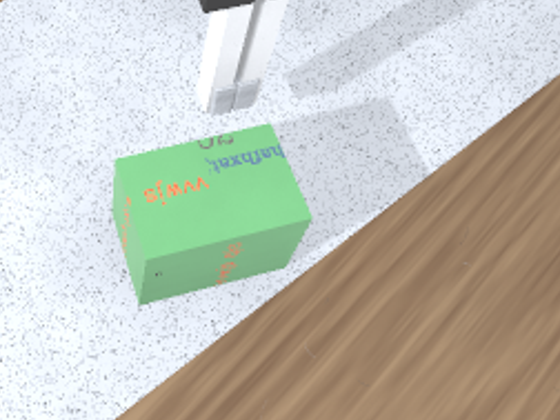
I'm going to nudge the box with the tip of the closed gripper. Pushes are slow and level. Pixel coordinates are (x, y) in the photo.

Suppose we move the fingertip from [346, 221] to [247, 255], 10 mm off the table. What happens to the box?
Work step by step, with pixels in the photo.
In the photo, it goes mostly left.
The center of mass is at [203, 215]. Projected to the push's height, it's at [199, 232].
The push's line passes below the center of mass.
Pushing left, below the center of mass, turns it clockwise.
Answer: It slides, and turns clockwise by about 15° (seen from above).
